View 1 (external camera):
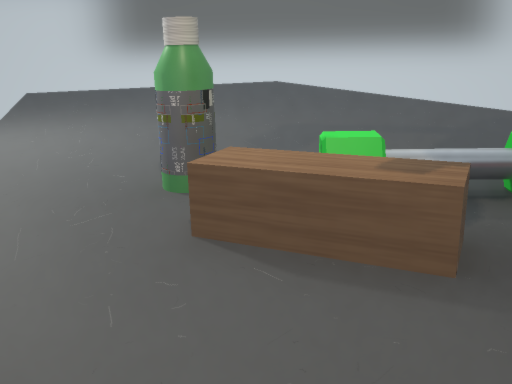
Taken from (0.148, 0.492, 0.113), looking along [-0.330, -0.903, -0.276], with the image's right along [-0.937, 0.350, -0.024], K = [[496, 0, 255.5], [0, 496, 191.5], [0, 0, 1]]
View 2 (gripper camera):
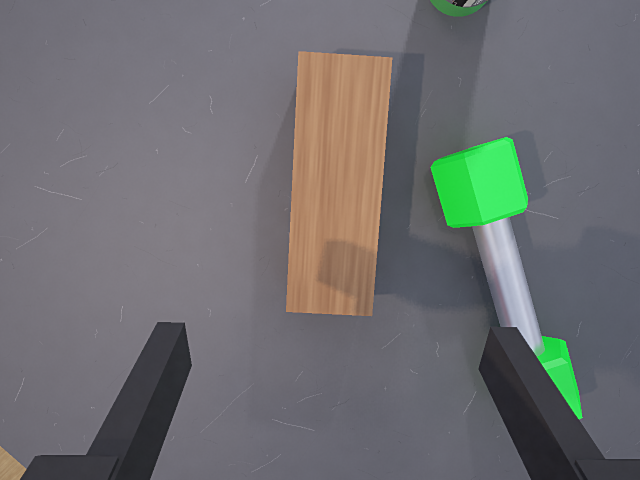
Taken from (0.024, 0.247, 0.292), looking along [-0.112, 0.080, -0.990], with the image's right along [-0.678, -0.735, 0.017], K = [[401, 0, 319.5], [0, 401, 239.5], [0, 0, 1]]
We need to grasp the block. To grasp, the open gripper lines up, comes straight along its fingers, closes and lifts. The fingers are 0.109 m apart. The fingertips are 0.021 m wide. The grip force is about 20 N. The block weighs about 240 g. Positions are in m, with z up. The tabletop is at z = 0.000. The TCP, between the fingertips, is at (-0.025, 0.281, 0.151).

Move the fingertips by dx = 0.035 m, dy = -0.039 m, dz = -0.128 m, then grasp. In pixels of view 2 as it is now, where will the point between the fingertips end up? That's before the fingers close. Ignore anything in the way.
(333, 194)

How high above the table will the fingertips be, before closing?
0.023 m

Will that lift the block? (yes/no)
yes

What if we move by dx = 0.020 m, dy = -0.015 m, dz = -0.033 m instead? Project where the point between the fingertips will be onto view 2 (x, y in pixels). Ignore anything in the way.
(326, 262)

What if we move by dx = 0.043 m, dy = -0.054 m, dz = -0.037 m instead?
(356, 162)

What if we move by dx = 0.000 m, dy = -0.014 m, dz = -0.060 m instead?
(349, 282)
